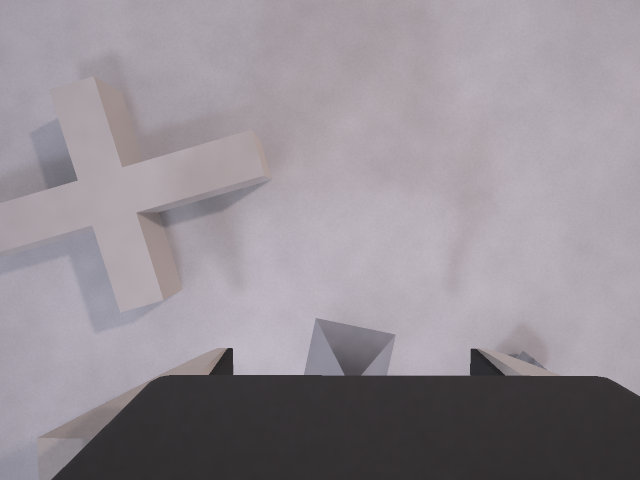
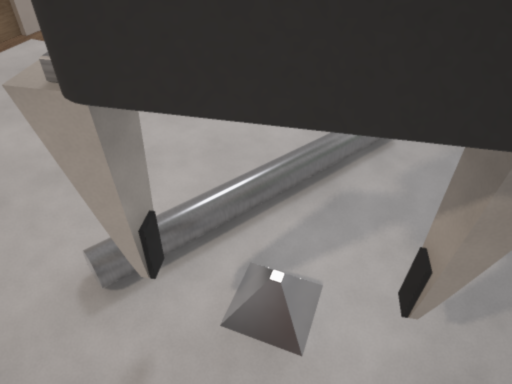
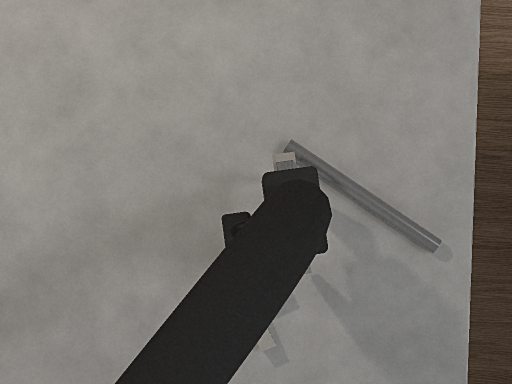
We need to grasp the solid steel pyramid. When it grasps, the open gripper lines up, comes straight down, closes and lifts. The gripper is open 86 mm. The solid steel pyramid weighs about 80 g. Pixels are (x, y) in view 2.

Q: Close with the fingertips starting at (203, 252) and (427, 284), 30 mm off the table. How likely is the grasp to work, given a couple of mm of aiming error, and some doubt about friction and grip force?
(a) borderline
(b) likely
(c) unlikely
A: c
